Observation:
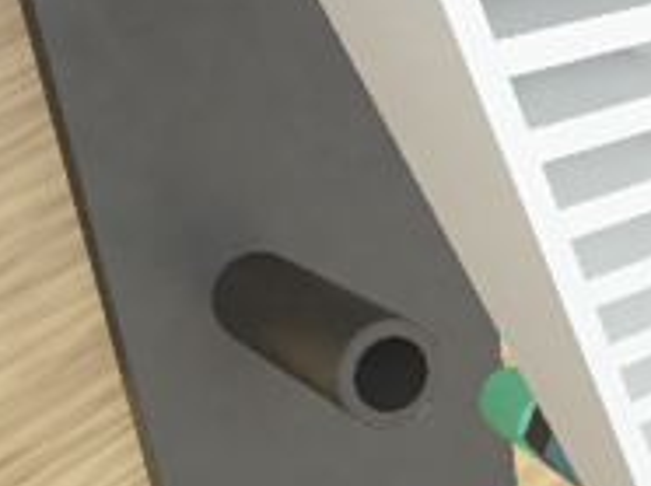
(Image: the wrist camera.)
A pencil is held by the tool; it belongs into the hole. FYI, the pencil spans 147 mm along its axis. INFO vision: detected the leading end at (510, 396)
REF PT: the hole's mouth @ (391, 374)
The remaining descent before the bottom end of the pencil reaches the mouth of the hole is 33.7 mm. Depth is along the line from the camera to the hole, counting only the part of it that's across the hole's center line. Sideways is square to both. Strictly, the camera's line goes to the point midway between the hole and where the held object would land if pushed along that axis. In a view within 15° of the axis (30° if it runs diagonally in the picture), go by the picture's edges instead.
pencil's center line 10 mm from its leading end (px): (540, 417)
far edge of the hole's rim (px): (422, 391)
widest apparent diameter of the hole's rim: 79 px
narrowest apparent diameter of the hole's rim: 71 px
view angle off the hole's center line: 30°
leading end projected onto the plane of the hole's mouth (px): (404, 340)
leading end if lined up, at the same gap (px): (495, 435)
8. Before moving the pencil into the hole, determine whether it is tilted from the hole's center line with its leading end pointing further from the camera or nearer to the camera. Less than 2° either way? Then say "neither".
further
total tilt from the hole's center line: 6°
